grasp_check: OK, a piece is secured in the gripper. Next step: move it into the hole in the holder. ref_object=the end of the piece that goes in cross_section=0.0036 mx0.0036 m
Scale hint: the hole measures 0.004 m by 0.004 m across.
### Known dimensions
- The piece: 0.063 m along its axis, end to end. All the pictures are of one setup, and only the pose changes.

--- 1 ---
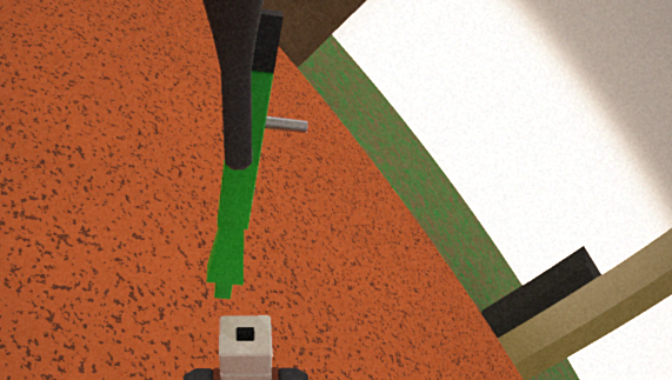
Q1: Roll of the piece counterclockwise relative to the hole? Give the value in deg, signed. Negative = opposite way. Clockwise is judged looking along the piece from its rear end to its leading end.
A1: 0

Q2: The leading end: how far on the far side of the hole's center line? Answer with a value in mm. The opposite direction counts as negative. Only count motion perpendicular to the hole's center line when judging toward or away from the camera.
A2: +8.6

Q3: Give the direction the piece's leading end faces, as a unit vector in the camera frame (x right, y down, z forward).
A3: [-0.11, 0.70, 0.71]

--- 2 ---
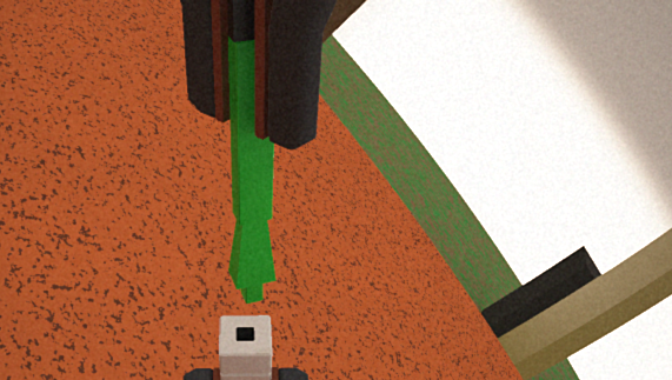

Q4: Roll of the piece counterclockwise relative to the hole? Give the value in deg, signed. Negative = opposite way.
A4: +17

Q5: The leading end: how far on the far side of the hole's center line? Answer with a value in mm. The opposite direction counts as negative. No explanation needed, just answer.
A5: 0.0

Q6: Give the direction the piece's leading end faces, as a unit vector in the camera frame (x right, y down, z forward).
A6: [0.02, 0.72, 0.70]

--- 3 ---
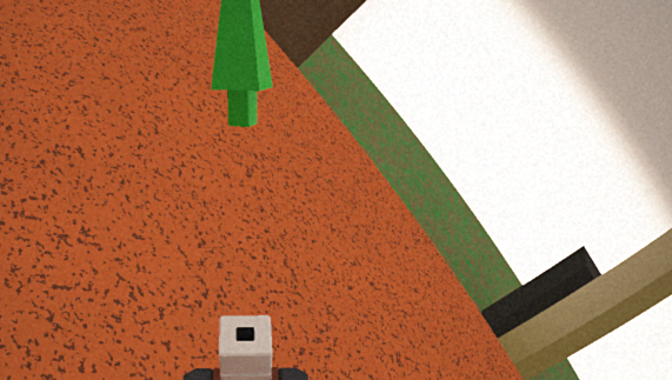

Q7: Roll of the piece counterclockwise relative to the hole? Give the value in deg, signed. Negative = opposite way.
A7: -23

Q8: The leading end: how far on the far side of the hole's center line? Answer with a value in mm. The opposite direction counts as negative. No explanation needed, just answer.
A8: -0.2

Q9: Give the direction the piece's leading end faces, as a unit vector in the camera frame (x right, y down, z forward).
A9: [0.02, 0.90, 0.44]

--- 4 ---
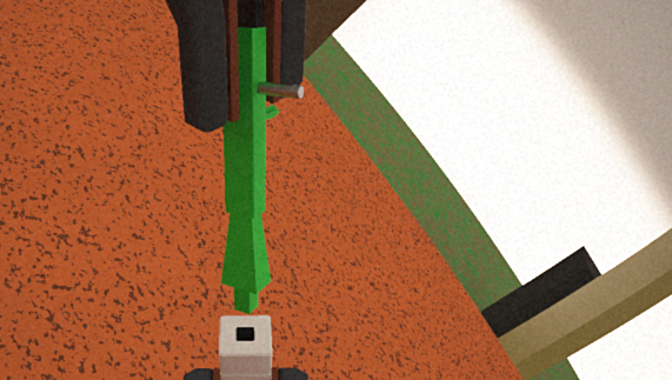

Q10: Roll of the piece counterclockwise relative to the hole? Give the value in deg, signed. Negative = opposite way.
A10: -31

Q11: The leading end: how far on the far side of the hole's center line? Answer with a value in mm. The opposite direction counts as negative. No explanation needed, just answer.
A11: -3.0

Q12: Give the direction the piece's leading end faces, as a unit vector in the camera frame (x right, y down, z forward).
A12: [0.02, 0.87, 0.50]
